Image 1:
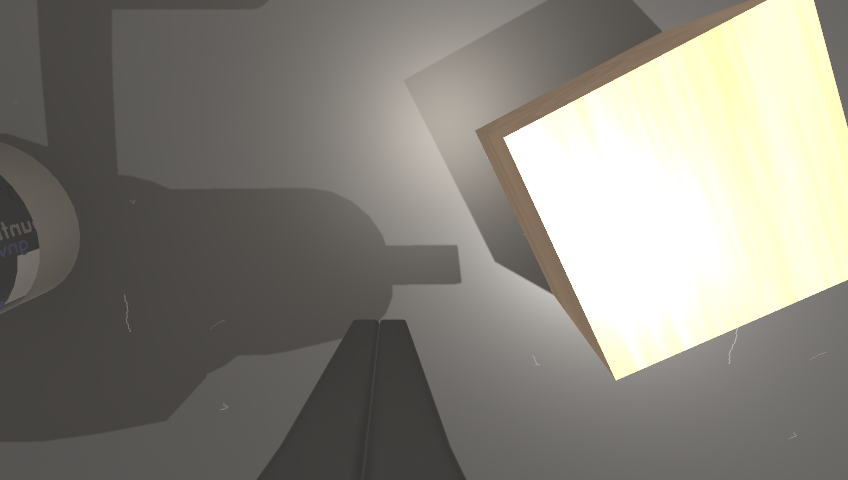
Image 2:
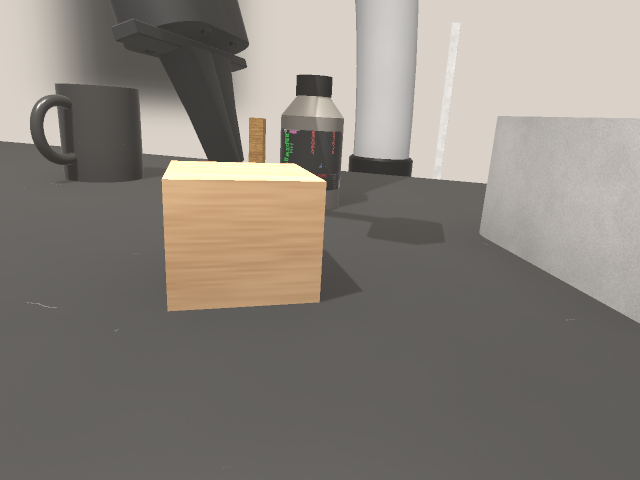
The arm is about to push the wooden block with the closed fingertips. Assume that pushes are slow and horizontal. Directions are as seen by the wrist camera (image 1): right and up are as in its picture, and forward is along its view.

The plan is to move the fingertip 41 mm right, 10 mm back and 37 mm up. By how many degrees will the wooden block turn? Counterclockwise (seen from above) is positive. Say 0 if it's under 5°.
-22
